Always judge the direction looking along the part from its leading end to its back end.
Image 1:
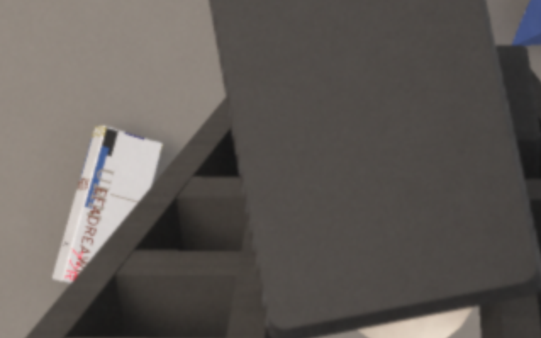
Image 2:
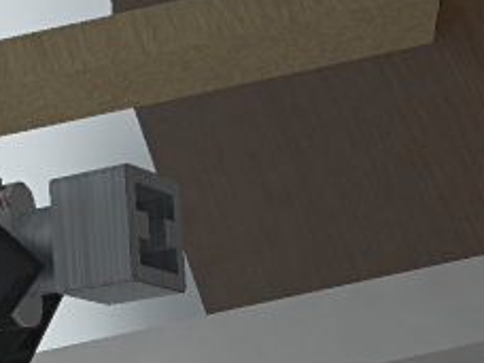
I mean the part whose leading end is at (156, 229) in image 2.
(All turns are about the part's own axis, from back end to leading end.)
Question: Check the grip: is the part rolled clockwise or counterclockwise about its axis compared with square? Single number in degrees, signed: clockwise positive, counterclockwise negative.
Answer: 11

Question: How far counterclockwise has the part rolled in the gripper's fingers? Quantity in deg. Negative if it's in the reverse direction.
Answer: -11

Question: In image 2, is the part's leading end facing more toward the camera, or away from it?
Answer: Toward
